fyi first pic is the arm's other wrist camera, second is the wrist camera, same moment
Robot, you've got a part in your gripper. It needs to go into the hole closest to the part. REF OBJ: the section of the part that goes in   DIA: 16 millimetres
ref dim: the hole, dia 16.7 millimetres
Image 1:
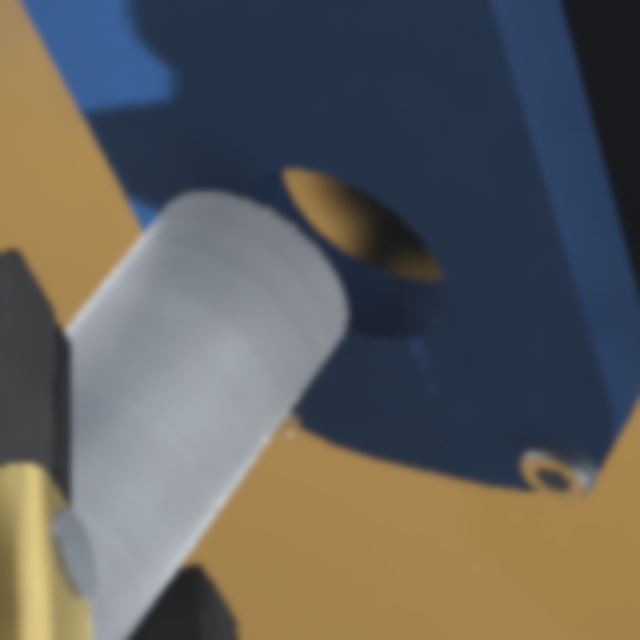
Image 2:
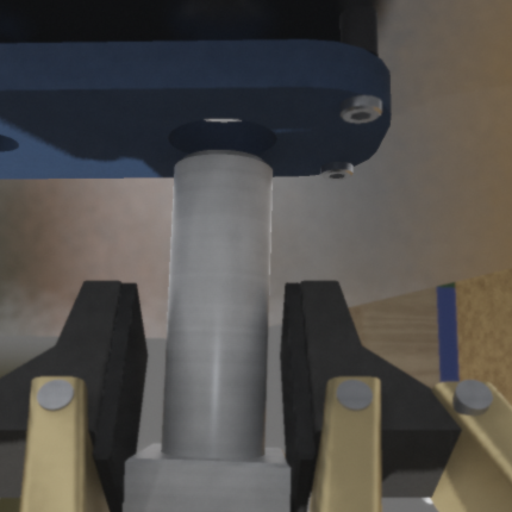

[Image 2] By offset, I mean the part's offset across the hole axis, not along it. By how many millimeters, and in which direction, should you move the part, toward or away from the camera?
6.0 mm toward the camera
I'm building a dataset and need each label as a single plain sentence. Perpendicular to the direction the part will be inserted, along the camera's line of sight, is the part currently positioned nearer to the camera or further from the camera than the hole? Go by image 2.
It is positioned further from the camera.
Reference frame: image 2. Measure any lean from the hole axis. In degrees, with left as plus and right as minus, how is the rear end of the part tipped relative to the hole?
+2°
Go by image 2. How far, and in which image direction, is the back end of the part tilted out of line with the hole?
2° to the left
